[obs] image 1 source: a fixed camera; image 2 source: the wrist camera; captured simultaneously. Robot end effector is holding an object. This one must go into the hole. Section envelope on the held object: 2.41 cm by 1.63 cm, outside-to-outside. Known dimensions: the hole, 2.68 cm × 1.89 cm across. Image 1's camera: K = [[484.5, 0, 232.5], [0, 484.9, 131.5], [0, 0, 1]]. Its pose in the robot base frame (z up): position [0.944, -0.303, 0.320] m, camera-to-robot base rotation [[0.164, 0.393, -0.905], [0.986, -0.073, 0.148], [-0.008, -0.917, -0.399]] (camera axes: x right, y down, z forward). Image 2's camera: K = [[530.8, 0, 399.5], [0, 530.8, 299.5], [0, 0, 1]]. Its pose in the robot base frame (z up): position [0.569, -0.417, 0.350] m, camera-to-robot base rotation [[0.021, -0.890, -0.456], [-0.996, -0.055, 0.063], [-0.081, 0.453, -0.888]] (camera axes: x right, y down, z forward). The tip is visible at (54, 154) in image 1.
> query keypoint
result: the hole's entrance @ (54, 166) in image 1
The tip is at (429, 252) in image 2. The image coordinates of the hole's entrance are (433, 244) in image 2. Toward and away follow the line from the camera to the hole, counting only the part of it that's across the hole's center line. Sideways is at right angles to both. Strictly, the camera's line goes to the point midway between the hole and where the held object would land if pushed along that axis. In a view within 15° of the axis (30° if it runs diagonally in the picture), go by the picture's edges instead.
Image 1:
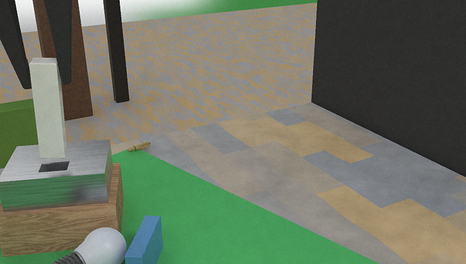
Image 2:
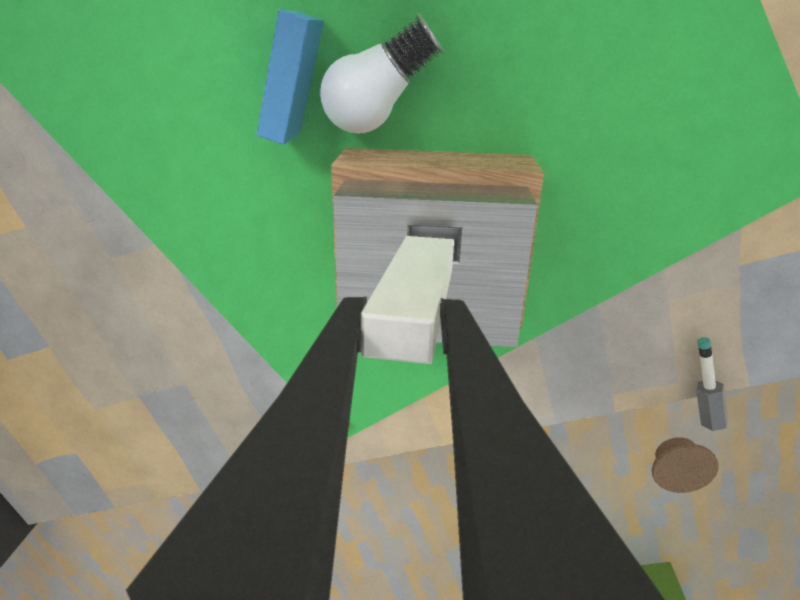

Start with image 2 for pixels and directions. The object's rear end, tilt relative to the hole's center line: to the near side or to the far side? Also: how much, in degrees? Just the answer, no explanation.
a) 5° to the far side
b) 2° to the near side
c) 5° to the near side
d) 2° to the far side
c

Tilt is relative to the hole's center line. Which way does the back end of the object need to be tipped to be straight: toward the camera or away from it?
The back end needs to be tipped away from the camera.

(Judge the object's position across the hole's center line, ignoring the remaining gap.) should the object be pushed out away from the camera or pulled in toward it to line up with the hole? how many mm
pushed out away from the camera, 1.0 mm

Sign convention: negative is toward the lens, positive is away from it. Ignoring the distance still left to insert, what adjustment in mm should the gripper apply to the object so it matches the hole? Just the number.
1.0
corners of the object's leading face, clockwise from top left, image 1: (44, 151), (65, 151), (64, 158), (41, 158)
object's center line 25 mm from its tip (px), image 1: (51, 133)
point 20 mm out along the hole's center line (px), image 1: (51, 149)
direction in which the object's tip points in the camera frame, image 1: [-0.09, 0.88, 0.47]
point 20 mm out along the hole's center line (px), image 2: (432, 259)
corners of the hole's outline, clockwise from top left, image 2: (409, 226), (460, 228), (457, 262), (408, 259)
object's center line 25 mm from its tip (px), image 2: (423, 267)
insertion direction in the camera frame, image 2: [0.08, -0.45, 0.89]
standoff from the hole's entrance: 14.1 mm
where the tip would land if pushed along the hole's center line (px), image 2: (430, 242)
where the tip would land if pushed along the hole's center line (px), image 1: (56, 167)

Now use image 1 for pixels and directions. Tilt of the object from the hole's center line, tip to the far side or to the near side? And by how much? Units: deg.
6° to the far side

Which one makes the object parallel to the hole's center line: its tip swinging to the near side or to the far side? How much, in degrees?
6° to the near side
